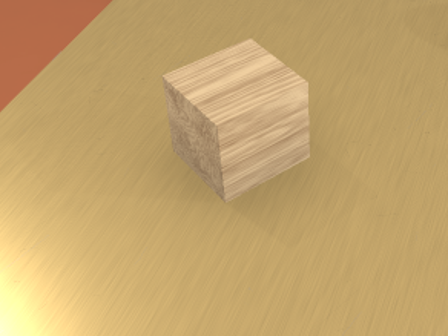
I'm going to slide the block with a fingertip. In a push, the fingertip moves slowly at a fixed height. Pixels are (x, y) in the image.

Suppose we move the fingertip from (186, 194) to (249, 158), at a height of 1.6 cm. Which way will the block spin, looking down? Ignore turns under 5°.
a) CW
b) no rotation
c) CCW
c
